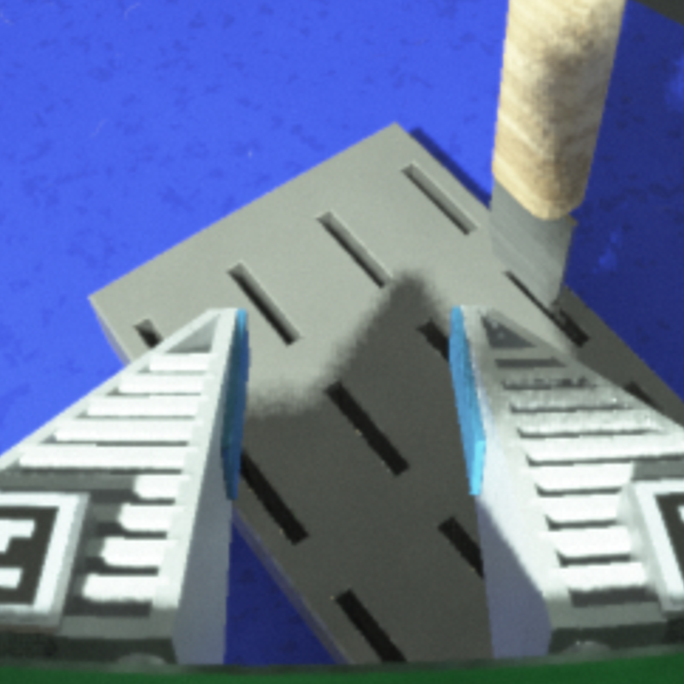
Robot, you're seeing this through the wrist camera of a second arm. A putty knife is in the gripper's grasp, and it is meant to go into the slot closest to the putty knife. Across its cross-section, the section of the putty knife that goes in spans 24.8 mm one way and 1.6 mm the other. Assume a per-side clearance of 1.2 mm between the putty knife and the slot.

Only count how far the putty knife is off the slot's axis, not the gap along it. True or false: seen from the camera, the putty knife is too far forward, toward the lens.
False

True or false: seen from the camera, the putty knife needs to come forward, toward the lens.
True

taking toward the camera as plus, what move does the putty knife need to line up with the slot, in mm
+1.4 mm

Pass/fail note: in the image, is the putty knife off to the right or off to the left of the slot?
Off to the left
